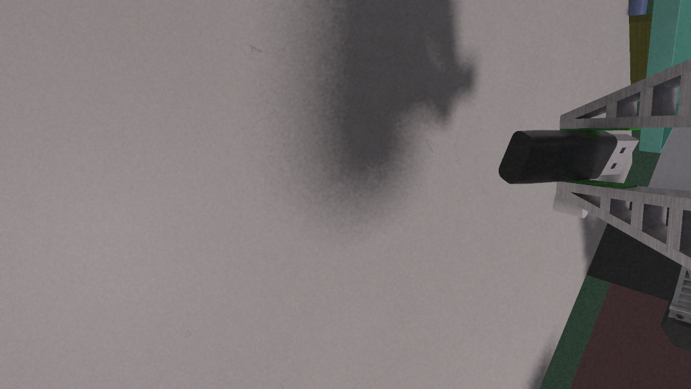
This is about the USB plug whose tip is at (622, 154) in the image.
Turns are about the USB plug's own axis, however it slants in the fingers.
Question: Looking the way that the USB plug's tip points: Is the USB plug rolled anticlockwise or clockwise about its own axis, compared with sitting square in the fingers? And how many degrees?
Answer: clockwise, 25°
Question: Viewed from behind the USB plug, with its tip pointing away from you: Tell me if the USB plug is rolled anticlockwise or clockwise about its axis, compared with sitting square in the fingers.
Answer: clockwise
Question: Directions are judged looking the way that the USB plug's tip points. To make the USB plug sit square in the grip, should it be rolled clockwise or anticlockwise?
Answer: anticlockwise
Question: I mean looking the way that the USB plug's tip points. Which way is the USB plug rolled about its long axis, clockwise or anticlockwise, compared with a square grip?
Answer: clockwise
